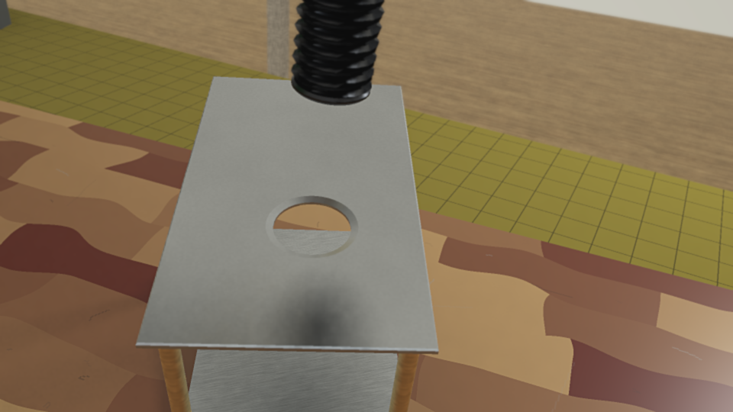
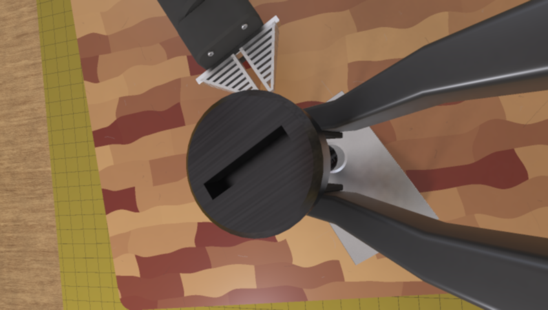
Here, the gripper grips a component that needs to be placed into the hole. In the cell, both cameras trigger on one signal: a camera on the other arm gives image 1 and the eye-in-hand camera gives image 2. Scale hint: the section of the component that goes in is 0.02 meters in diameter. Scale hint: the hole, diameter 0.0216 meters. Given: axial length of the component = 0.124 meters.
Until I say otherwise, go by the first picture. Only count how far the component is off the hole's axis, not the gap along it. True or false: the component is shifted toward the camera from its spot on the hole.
False
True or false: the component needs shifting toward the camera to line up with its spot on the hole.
True
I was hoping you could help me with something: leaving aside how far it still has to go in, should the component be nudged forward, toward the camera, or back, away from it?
forward
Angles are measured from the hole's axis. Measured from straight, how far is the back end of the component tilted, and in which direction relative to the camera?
5°, away from the camera
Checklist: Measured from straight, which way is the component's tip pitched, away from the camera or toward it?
The tip is pitched 5° toward the camera.
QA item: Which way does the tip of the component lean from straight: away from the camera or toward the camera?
The tip leans 5° toward the camera.
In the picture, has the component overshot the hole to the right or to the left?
It has overshot to the right.
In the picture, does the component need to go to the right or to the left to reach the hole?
It needs to go to the left.
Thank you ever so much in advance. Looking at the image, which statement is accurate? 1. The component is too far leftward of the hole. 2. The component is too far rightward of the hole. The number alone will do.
2
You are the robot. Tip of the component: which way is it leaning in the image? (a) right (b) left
b
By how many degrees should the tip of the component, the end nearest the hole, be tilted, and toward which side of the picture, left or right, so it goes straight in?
4° to the right
